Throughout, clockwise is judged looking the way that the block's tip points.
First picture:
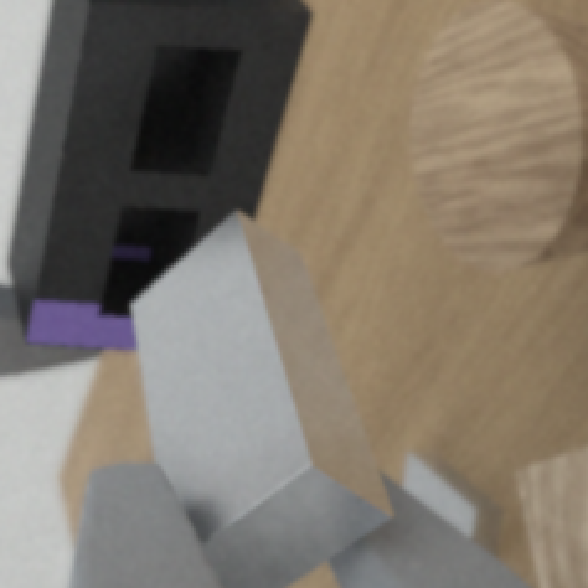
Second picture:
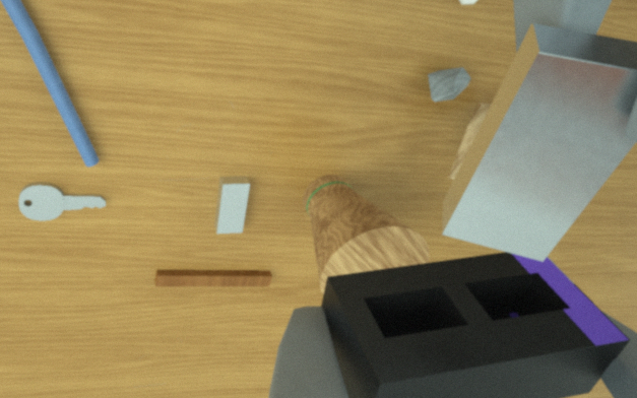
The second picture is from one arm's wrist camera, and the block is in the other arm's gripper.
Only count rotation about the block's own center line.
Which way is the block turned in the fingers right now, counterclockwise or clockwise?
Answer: Clockwise

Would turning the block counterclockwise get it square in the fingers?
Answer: Yes
